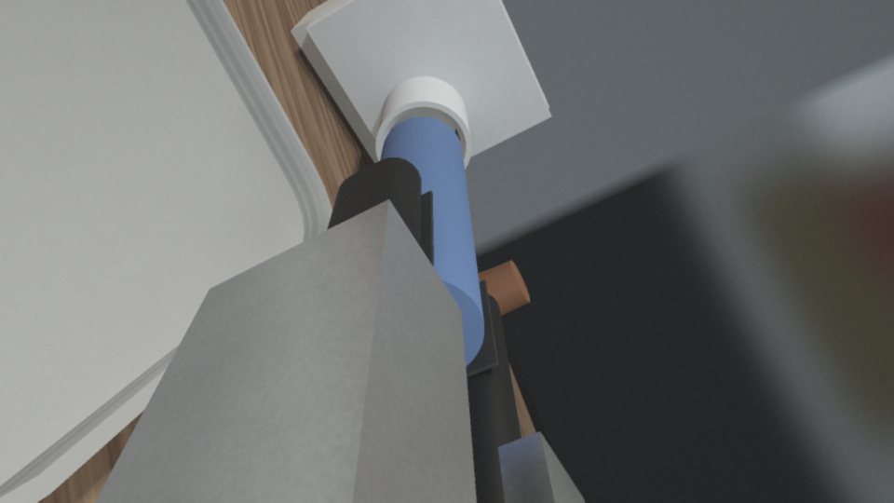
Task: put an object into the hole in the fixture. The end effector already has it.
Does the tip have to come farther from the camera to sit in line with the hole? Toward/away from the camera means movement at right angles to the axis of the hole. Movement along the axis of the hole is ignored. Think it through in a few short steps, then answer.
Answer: Tip at (422, 155), hole at (423, 148)
Gap along the axis ≈ 21.9 mm
Pushed straight in, it lands at (422, 133)
Its miss has a component of 14.7 px closer to the camera
Scale that way ≈ 2.48 px/mm
Offset = 14.7 / 2.48 = 5.9 mm
Answer: yes
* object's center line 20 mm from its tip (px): (421, 179)
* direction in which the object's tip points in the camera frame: [-0.02, -0.51, 0.86]
